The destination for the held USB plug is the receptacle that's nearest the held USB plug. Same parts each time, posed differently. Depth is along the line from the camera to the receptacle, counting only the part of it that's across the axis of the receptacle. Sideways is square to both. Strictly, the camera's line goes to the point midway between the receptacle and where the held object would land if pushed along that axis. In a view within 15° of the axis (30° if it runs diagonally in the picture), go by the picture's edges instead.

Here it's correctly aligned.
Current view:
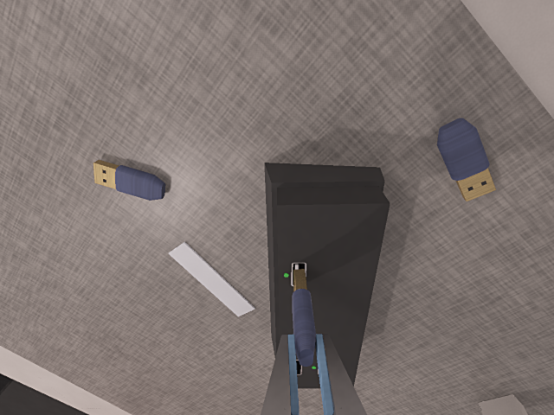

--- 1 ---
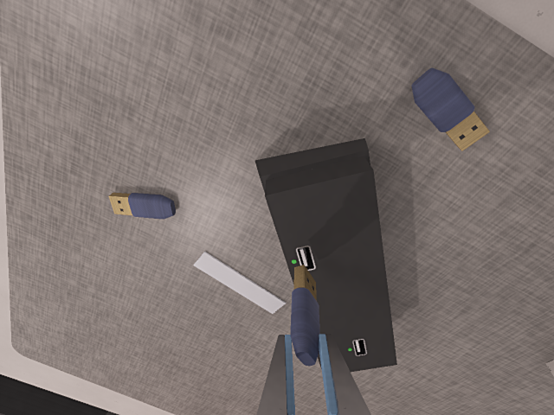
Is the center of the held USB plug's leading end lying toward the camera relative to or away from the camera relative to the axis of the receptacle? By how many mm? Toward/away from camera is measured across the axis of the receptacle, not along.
1.1 mm away
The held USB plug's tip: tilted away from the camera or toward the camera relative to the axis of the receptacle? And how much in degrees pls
6° toward
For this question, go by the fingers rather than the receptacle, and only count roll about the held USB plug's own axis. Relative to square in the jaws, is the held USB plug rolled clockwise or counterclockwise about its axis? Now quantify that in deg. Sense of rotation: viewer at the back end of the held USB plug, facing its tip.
27° counterclockwise
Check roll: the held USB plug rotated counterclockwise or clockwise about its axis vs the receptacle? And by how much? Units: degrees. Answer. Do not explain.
13° counterclockwise

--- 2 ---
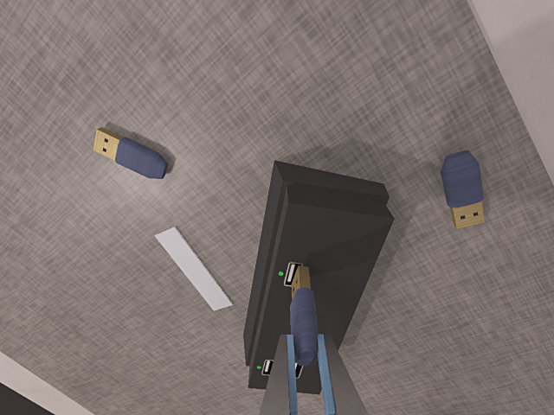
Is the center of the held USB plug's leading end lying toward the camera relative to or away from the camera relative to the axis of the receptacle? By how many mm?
2.8 mm toward
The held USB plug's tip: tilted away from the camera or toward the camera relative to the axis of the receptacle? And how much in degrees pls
5° toward
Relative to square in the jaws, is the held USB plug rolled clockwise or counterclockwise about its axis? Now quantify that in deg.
13° clockwise
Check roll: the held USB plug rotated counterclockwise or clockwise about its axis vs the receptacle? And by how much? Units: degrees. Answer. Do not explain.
2° clockwise

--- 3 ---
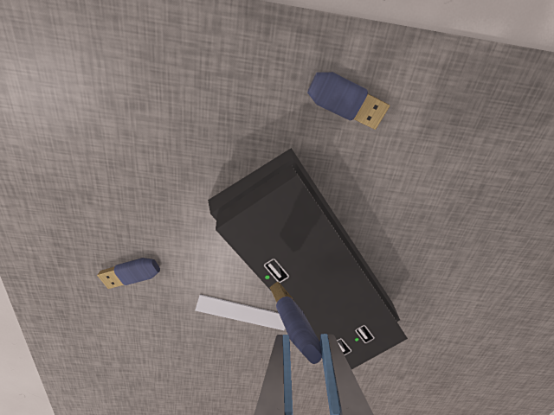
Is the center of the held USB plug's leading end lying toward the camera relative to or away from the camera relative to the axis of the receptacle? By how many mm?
0.0 mm
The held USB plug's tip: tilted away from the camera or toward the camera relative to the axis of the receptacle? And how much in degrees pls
5° away
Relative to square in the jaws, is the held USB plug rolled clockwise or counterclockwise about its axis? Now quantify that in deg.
33° counterclockwise
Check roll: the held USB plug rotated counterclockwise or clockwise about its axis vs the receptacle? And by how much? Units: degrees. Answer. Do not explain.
1° clockwise

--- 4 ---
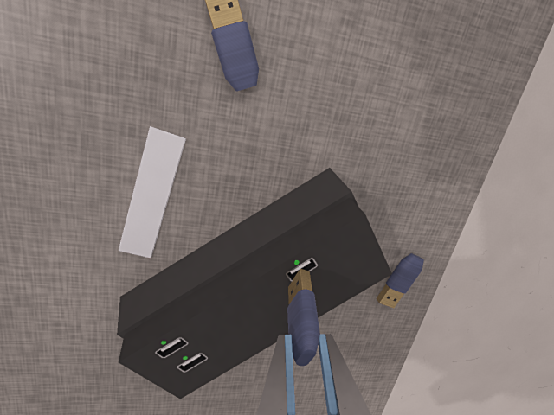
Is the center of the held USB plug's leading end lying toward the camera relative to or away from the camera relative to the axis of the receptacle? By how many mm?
0.6 mm away
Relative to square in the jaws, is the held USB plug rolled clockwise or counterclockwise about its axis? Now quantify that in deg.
25° clockwise
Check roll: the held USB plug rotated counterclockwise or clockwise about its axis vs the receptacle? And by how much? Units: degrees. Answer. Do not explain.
37° counterclockwise
